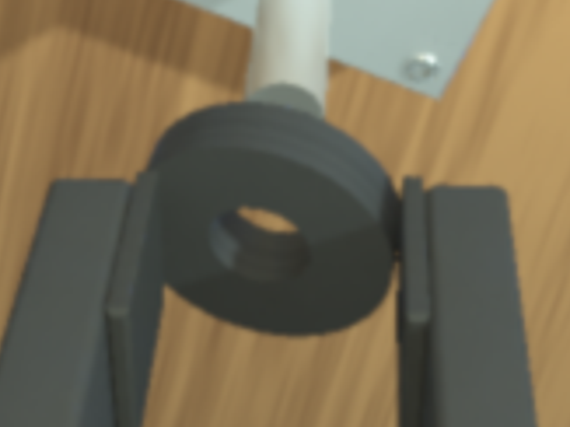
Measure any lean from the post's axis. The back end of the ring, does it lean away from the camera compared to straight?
Yes
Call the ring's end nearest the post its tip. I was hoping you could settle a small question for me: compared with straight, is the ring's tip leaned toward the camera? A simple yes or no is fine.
Yes
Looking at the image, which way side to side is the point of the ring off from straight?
Right
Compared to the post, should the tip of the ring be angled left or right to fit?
Left.
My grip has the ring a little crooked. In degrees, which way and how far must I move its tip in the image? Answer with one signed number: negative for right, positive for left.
10°
